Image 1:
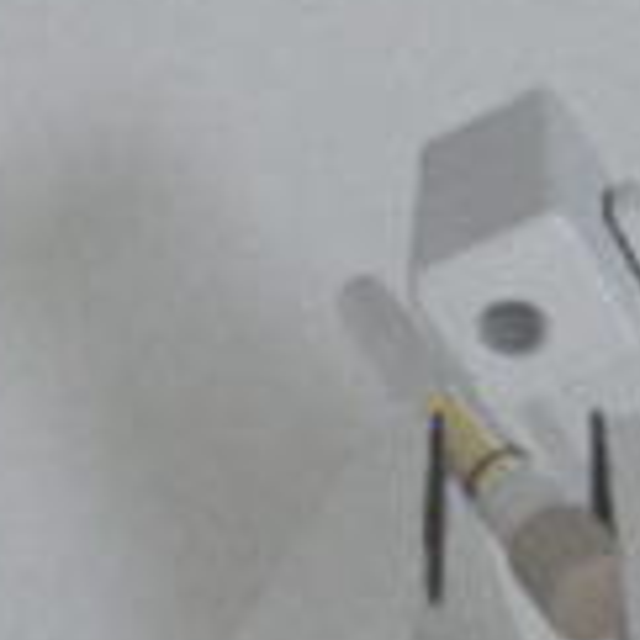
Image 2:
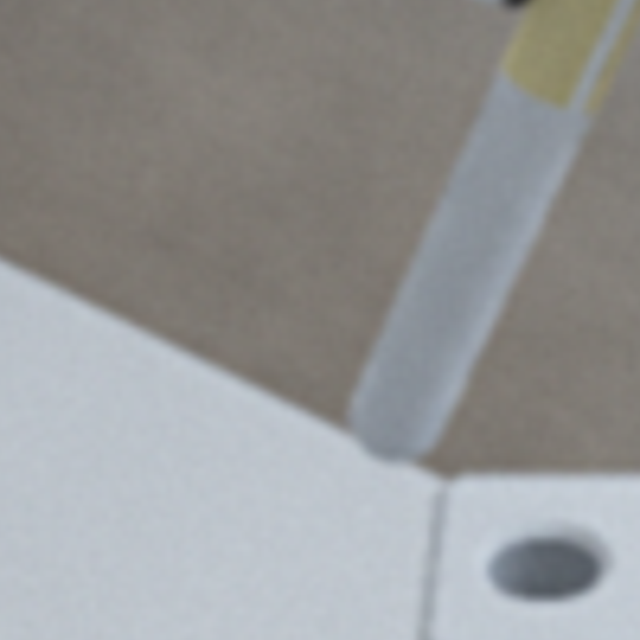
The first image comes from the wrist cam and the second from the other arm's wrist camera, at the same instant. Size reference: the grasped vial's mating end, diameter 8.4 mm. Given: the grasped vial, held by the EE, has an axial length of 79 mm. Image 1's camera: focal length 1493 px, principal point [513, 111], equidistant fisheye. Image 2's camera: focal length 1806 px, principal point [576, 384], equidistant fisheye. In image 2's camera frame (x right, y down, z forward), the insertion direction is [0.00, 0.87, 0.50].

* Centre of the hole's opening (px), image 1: [510, 332]
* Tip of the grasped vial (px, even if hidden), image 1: [357, 295]
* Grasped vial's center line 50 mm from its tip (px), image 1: [488, 463]
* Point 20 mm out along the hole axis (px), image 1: [511, 422]
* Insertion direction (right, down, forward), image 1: [-0.01, -0.45, 0.89]
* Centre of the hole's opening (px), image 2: [544, 560]
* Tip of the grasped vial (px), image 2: [379, 452]
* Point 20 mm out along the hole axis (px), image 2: [541, 349]
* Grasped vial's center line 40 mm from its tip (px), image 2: [555, 72]
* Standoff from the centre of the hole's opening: 0.6 mm
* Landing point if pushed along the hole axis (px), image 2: [380, 458]
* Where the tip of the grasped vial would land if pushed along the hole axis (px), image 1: [358, 292]
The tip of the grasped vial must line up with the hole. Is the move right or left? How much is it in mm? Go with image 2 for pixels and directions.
Right, 13.9 mm
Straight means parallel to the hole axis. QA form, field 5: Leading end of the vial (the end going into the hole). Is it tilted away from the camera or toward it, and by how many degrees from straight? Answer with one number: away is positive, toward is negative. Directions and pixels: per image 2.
3.1°
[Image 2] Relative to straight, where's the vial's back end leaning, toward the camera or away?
It's leaning toward the camera.
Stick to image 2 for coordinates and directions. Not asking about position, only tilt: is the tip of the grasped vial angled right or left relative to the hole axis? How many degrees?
Left, 23.7°
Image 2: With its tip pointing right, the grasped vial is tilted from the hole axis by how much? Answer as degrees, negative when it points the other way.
-23.7
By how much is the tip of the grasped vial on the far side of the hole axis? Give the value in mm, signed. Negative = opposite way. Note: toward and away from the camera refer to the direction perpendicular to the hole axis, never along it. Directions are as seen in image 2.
16.9
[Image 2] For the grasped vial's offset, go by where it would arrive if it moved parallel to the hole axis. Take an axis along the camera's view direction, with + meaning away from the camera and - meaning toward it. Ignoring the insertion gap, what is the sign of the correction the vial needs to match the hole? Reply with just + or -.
-
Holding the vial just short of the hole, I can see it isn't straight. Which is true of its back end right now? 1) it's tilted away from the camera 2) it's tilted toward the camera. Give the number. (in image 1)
2
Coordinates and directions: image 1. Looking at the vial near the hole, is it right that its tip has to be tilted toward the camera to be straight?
Yes
